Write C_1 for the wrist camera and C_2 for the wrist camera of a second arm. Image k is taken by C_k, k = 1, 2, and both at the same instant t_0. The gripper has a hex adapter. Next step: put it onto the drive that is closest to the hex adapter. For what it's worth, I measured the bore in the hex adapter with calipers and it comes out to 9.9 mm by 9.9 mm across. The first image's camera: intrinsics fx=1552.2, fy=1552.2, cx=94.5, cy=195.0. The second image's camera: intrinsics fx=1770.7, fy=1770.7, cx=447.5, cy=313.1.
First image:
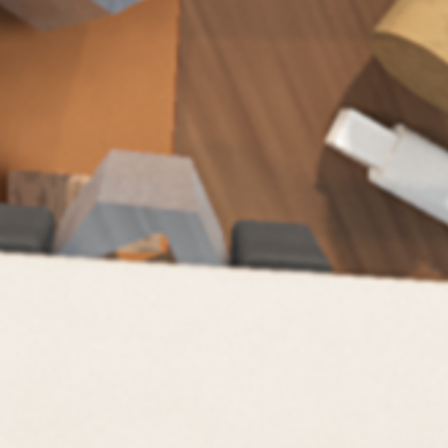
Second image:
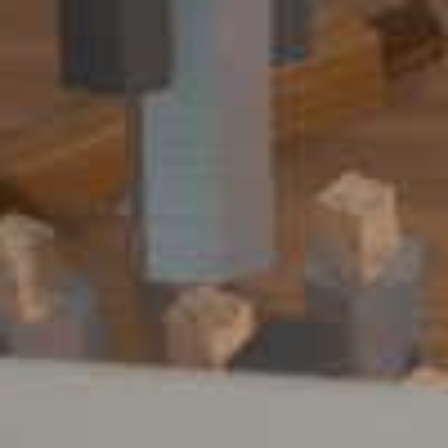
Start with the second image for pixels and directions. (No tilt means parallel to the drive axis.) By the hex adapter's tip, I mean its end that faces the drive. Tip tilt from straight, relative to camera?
17° toward the camera.
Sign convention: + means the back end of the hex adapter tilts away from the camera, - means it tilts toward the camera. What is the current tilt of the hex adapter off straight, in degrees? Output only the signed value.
+17
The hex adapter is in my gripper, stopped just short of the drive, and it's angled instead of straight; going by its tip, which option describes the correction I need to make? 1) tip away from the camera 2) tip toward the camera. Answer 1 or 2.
1
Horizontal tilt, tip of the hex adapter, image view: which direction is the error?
Left
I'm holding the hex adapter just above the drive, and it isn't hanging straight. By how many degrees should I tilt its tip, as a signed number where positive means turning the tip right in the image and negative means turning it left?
7°
